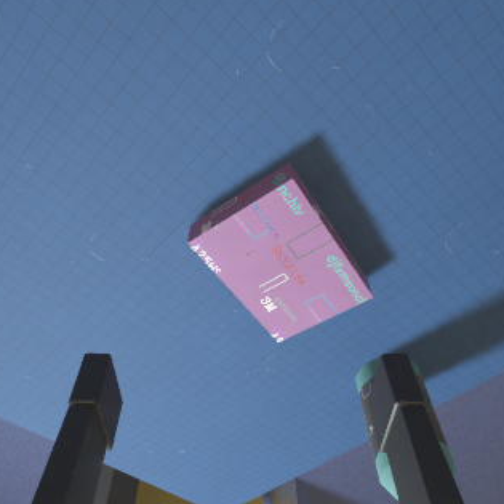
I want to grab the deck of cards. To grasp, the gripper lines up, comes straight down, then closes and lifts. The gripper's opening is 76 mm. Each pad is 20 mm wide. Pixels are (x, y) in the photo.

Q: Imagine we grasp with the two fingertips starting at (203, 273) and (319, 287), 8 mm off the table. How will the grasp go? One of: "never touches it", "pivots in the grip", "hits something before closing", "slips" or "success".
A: hits something before closing
